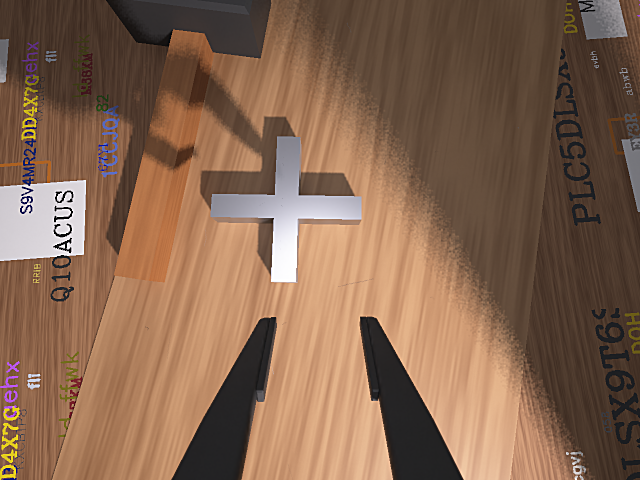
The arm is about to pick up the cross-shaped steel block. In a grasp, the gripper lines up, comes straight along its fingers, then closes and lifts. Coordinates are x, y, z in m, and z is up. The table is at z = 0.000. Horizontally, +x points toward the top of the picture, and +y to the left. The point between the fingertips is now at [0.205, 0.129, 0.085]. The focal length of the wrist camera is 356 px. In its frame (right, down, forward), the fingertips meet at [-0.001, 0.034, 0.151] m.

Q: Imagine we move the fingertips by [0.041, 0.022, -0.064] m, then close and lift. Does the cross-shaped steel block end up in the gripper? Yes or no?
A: No

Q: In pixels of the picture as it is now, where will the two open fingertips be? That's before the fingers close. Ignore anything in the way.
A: [255, 246] and [311, 246]

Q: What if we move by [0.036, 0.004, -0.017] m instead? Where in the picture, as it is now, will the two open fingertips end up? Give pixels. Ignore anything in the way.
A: [273, 244] and [345, 243]

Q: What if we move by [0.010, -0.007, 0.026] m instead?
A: [287, 295] and [386, 294]
